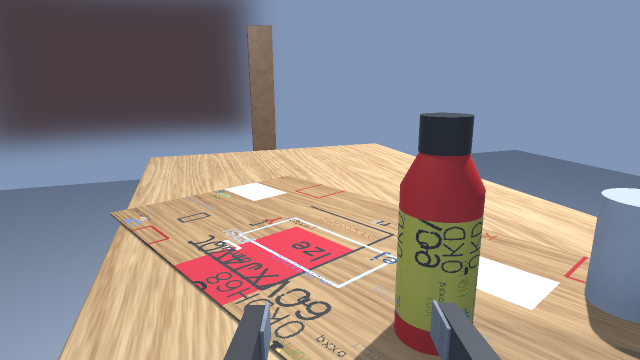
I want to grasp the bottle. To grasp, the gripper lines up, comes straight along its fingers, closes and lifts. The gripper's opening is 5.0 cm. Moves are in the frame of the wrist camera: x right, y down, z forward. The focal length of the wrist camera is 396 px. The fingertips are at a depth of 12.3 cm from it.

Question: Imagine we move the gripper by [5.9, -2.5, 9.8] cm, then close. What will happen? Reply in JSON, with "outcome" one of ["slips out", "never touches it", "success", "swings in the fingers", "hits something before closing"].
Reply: {"outcome": "success"}
